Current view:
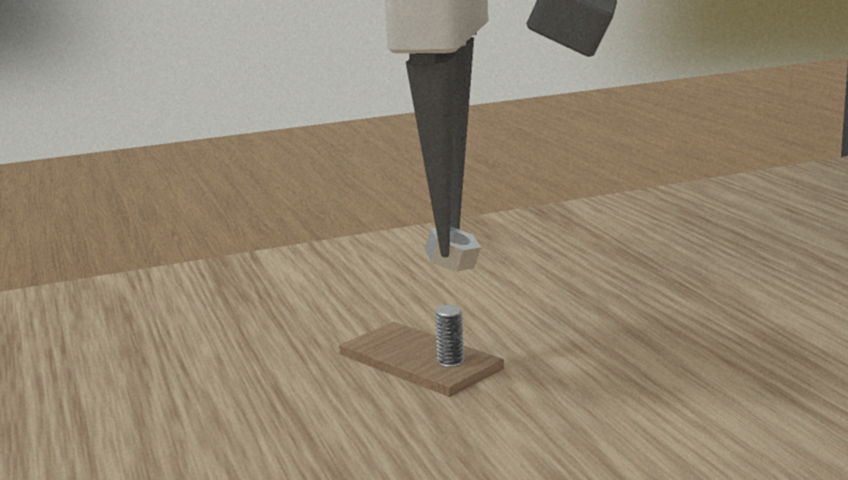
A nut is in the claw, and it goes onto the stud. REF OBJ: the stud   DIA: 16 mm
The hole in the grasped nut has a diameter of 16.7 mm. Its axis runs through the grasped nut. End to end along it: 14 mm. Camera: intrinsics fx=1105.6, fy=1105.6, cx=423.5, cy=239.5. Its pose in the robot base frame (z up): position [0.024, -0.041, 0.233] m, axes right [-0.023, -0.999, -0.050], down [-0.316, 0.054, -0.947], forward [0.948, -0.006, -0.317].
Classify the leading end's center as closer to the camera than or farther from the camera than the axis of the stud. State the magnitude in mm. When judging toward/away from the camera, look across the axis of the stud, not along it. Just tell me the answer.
0.9 mm closer

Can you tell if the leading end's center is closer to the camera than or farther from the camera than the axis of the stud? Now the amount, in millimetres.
0.9 mm closer

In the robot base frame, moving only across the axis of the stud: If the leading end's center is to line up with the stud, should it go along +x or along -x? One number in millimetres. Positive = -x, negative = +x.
-0.9

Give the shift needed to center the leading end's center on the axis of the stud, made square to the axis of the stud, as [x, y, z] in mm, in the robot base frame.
[0.9, 1.5, 0.0]

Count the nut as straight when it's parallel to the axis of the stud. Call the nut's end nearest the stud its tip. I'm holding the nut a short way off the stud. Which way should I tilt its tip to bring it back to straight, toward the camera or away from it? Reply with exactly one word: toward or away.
toward

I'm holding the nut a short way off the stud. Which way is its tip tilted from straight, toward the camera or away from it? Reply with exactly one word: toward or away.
away

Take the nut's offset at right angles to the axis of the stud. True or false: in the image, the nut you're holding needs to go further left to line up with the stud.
True

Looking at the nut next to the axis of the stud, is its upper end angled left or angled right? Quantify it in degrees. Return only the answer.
19 deg right

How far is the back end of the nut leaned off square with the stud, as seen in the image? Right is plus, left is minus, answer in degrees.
19°

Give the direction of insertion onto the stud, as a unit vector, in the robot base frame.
[0.00, 0.00, -1.00]

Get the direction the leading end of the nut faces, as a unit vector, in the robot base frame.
[0.10, 0.32, -0.94]

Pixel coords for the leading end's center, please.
[448, 259]

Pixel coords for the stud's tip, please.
[448, 309]

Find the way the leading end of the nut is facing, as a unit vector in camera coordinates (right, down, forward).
[-0.27, 0.88, 0.39]

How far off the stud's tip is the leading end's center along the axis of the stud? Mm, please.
30.2 mm

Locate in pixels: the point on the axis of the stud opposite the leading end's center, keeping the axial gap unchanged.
[446, 259]

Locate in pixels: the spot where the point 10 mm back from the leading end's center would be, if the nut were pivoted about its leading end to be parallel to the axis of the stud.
[448, 242]
